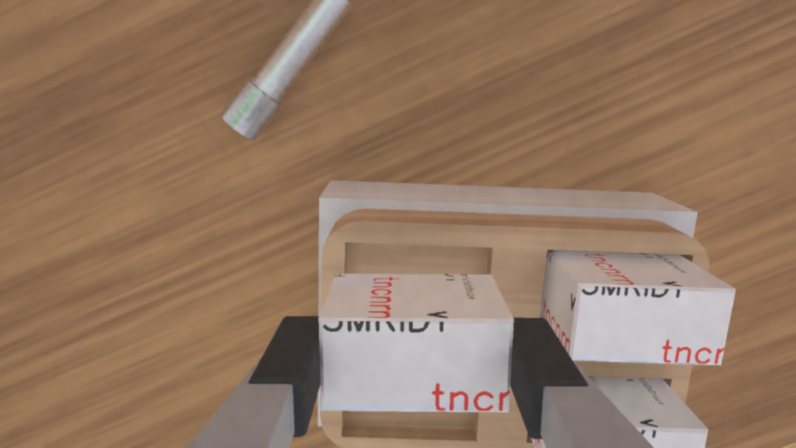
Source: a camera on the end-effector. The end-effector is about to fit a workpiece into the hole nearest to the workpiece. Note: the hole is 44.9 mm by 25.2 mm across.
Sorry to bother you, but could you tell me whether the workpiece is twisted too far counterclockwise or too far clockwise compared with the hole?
Counterclockwise
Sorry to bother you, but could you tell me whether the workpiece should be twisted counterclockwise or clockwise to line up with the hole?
Clockwise
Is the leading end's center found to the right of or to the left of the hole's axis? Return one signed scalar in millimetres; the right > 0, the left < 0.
-1.9
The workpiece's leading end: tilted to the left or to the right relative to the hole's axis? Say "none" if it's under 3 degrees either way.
none
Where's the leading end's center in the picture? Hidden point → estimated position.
(413, 311)
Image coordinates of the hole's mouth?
(417, 284)
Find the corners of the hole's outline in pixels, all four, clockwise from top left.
(345, 242), (492, 247), (486, 324), (343, 319)
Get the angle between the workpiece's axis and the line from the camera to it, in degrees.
21.6 degrees
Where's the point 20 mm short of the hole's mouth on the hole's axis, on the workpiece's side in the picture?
(419, 309)
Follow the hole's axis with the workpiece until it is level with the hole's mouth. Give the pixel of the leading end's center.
(411, 285)
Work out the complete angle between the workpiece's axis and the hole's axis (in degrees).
1.6 degrees
